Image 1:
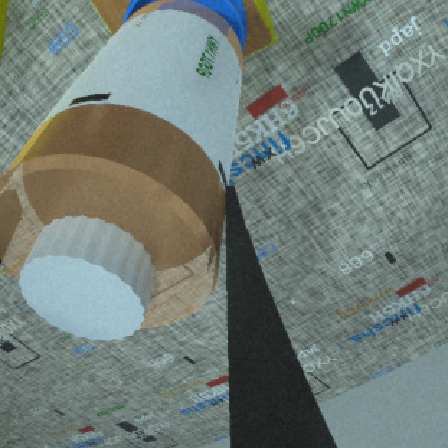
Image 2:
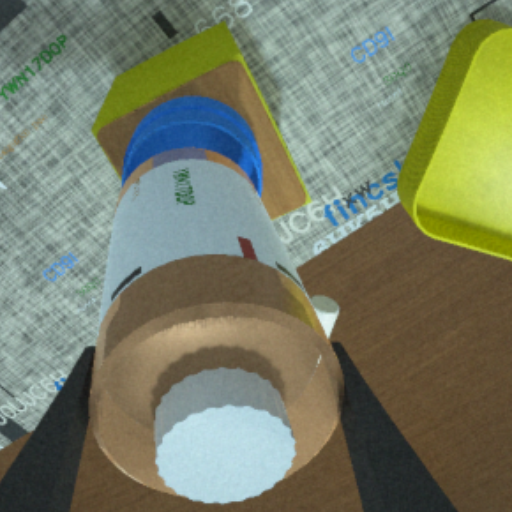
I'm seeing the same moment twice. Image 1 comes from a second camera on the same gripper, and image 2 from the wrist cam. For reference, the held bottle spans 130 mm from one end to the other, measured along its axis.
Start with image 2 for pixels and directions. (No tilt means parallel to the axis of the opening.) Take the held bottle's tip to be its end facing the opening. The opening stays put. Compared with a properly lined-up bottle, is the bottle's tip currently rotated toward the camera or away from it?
The tip is rotated 2° away from the camera.

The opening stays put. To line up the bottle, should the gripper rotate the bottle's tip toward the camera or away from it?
Rotate the tip 2° toward the camera.
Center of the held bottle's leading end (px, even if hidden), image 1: (178, 61)
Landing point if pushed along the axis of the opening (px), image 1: (183, 40)

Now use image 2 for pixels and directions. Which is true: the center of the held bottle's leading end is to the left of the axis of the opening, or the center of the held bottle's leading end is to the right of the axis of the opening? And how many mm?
0.7 mm left
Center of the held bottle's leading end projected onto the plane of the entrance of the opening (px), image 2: (189, 190)
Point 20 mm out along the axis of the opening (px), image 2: (190, 205)

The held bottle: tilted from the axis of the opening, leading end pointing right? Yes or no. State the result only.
No

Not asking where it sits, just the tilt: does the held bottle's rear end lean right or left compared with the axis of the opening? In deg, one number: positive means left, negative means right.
-5
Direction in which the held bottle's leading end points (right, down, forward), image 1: [0.03, -0.52, 0.85]
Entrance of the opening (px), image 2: (191, 188)
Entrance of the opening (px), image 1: (181, 42)
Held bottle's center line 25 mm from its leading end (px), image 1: (167, 85)
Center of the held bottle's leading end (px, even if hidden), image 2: (187, 216)
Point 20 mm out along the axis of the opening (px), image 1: (178, 56)

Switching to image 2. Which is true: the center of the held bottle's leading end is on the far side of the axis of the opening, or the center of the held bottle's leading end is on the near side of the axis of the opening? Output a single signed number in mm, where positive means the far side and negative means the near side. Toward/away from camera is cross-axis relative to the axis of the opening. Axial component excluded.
+0.9
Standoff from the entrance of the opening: 28.5 mm
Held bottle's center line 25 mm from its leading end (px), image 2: (192, 242)

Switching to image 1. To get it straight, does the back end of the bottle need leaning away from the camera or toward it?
Toward the camera
